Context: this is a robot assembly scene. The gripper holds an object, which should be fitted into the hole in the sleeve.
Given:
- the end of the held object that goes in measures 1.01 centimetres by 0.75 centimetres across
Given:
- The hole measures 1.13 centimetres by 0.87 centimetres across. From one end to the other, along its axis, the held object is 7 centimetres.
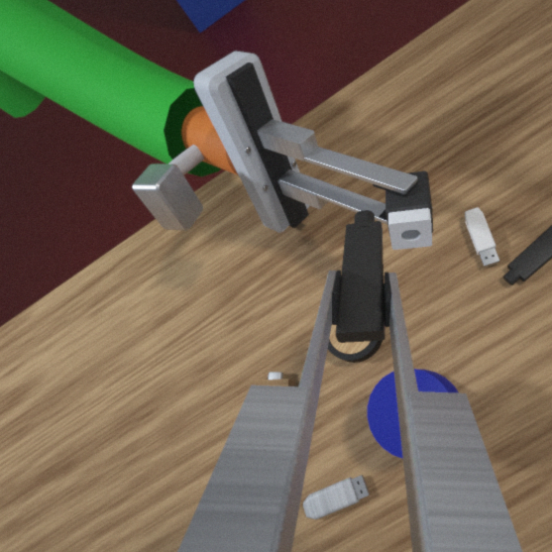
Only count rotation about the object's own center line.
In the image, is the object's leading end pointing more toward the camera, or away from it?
Away

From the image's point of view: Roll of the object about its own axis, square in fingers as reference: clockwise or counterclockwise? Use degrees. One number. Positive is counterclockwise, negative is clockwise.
10
